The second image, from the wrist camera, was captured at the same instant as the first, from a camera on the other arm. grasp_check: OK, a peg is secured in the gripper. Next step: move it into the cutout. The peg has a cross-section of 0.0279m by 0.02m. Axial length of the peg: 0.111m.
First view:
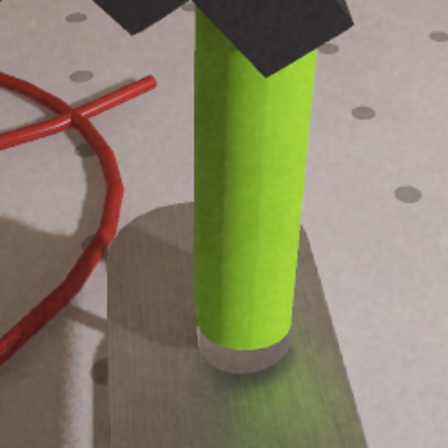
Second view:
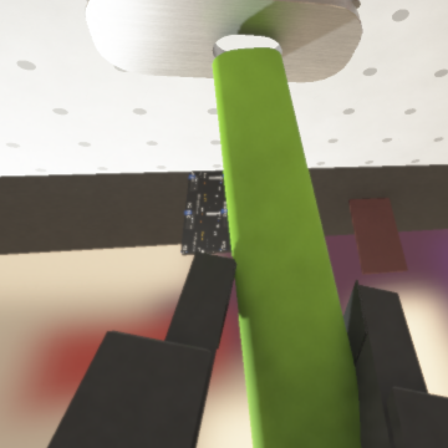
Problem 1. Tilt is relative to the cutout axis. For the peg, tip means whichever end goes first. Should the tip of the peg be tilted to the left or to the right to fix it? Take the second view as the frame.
The tip should be tilted to the right.

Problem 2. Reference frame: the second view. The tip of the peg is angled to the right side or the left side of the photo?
It is angled to the left side.

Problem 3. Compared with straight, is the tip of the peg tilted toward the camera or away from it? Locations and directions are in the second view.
The tip is tilted 7.8° toward the camera.

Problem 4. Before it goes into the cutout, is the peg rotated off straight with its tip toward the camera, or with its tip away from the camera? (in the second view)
It's rotated with its tip toward the camera.
